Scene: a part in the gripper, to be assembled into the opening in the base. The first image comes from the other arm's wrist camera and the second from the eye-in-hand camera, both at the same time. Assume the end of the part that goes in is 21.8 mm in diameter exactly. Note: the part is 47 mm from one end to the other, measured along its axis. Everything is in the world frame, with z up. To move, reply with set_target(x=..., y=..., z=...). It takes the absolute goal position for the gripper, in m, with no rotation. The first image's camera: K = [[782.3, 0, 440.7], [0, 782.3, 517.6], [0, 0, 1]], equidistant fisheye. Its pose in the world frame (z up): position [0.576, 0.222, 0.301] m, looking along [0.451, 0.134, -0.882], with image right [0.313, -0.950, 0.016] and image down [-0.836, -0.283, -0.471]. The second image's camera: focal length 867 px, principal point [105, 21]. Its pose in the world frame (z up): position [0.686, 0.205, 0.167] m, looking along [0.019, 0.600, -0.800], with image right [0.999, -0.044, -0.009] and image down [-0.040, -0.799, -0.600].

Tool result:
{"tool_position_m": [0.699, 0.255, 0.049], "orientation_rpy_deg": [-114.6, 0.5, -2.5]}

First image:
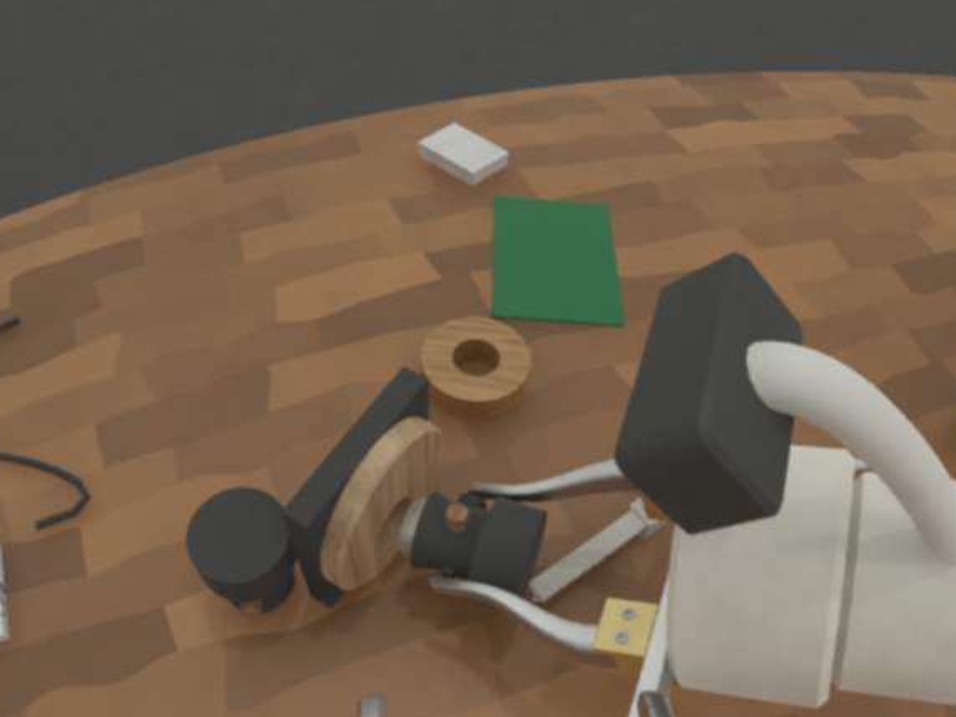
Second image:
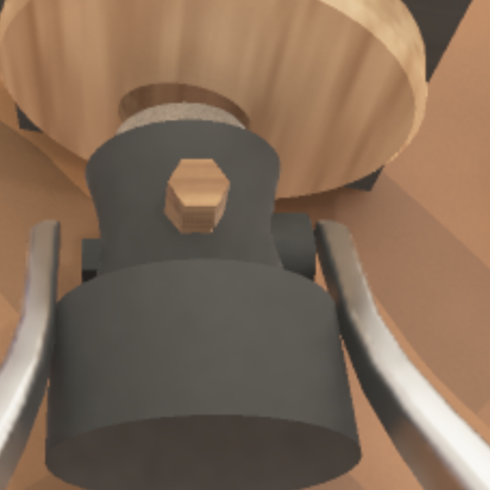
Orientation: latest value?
[-114.6, 0.5, -2.5]
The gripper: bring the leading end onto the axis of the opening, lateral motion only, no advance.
set_target(x=0.699, y=0.255, z=0.043)
